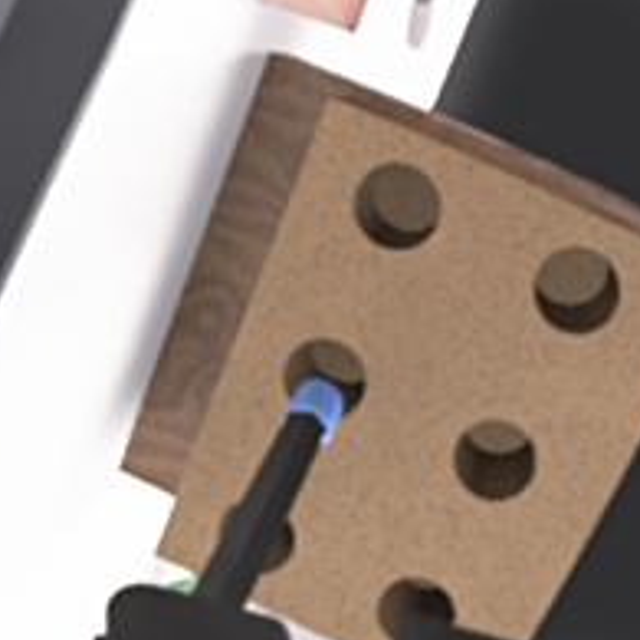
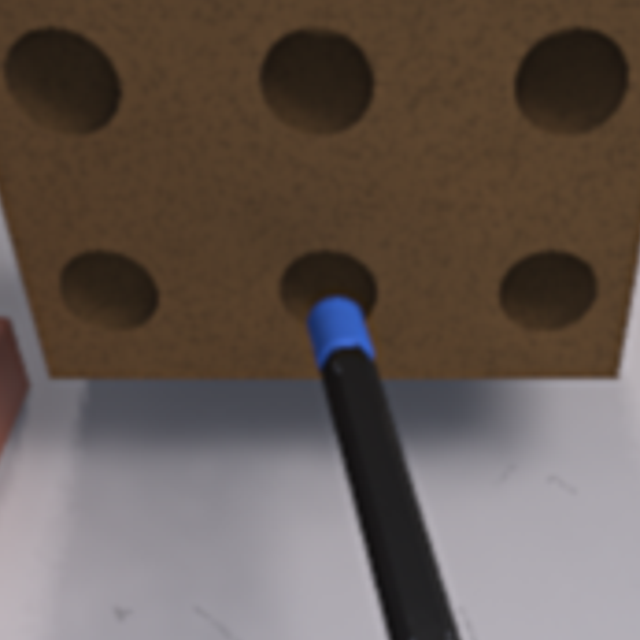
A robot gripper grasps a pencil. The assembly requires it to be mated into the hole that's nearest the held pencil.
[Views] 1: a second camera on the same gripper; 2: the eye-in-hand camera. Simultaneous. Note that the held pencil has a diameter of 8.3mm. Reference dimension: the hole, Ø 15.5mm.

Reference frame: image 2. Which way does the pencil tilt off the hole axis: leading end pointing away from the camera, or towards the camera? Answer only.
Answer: Away

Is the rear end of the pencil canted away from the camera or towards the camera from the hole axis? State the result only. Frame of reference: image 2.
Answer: Towards

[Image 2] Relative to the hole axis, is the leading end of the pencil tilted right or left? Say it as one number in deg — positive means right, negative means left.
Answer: -11.7

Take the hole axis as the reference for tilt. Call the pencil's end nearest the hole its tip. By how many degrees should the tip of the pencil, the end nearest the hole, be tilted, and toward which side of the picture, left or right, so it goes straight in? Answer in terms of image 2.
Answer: 11.7° to the right

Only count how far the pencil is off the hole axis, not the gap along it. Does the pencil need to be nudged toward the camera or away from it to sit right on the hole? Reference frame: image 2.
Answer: Away from it

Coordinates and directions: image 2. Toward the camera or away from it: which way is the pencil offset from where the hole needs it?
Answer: Toward
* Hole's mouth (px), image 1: (324, 380)
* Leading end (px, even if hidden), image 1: (320, 398)
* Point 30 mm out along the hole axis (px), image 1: (292, 427)
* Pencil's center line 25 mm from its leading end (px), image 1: (284, 469)
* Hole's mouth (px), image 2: (328, 292)
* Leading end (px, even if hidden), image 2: (333, 317)
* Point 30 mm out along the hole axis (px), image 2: (320, 425)
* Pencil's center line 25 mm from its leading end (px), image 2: (364, 426)
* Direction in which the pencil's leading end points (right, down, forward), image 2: [-0.21, -0.72, 0.67]
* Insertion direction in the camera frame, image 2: [0.00, -0.75, 0.66]
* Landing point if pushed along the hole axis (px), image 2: (335, 286)
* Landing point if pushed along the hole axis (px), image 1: (327, 387)

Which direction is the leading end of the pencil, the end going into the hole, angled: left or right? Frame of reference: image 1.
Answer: right
